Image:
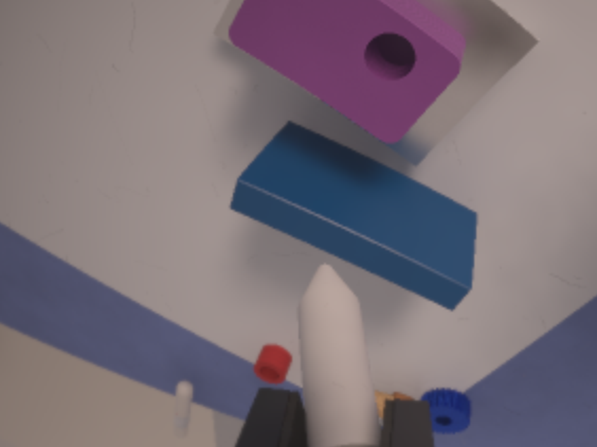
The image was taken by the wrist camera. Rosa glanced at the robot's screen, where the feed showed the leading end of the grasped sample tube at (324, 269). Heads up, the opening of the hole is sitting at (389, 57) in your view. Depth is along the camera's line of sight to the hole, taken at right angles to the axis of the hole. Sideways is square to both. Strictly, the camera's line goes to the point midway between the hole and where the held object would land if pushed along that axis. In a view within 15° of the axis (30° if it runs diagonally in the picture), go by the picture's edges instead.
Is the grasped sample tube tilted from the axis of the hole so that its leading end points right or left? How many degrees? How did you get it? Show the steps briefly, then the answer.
Leading end at (324, 269)
30 mm back along its center line: (337, 384)
If it were straight, that would be at (281, 375)
The difference has a component of 54.1 px right
At about 5.39 px/mm, that's 54.1 / 5.39 = 10.0 mm
Its tail end leans asin(10.0 / 30) = 19° that way, so its leading end points left
Final answer: Left, 19 degrees
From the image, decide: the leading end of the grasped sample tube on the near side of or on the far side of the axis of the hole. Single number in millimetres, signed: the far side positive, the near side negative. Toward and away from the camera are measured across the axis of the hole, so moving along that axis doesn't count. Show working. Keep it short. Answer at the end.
Leading end at (324, 269), hole at (389, 57)
Gap along the axis ≈ 77.2 mm
Pushed straight in, it lands at (388, 132)
Its miss has a component of 66.6 px to the far side
Scale that way ≈ 2.71 px/mm
Offset = 66.6 / 2.71 = 24.6 mm
Final answer: 24.6
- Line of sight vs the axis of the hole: 18 degrees
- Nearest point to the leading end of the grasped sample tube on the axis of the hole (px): (313, 157)
